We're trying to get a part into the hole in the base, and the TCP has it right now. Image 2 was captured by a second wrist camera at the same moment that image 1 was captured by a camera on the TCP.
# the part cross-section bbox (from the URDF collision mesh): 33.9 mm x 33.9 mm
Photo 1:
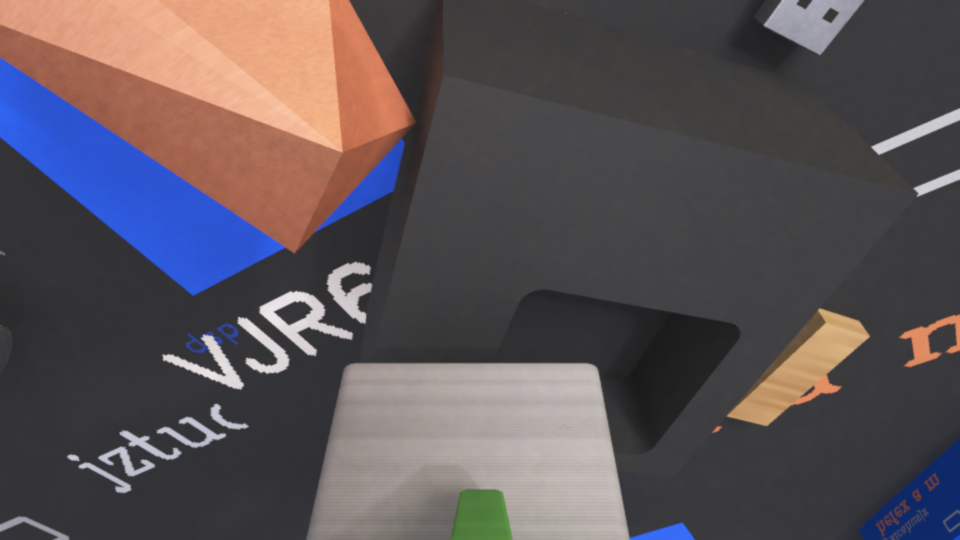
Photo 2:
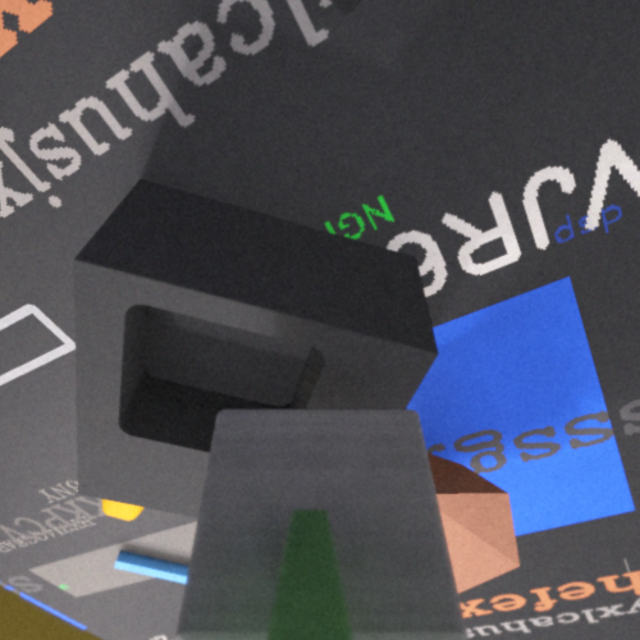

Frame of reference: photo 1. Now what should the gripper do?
Swing the part's rear end 3° right, pivoting on its leading end. Twist it 16° clockwise, as seen from its rear end. Shift the part 20.6 mm right and 8.0 mm to the far side. Then slide it straight in.
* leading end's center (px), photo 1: [472, 435]
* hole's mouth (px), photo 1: [595, 383]
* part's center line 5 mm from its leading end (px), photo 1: [471, 464]
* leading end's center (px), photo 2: [317, 466]
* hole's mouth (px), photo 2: [214, 395]
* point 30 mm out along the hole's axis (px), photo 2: [176, 532]
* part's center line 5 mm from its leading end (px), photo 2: [317, 489]
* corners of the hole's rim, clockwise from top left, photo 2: [125, 299], [329, 351], [281, 468], [117, 432]
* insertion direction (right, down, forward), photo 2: [0.05, -0.63, 0.78]
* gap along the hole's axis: 12.7 mm
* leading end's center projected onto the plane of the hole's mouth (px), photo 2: [319, 416]
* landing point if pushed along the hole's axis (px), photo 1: [469, 369]
